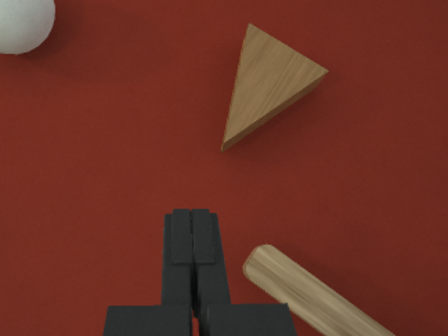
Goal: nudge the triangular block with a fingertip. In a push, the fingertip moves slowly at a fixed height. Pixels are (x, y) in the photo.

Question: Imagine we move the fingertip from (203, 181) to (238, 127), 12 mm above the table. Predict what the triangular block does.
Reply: It slides along with almost no turn.
